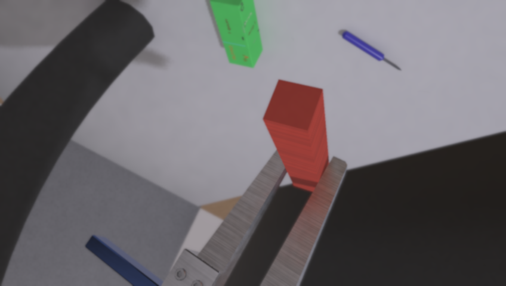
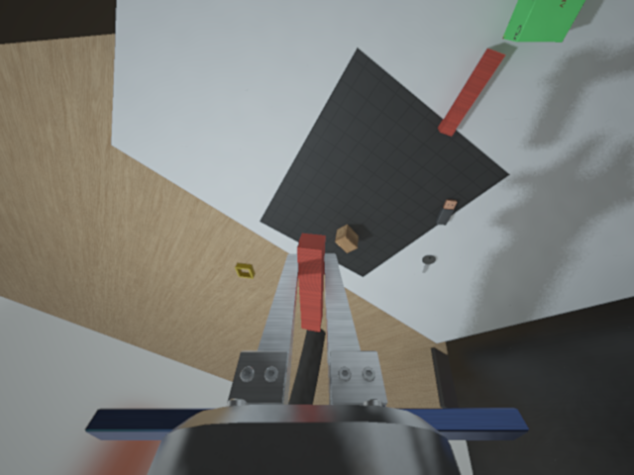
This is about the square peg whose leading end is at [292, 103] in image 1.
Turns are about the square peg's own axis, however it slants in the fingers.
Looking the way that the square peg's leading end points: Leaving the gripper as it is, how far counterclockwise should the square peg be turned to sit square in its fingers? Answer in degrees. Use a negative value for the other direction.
9.9

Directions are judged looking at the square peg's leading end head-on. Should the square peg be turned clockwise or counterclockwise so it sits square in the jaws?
Clockwise
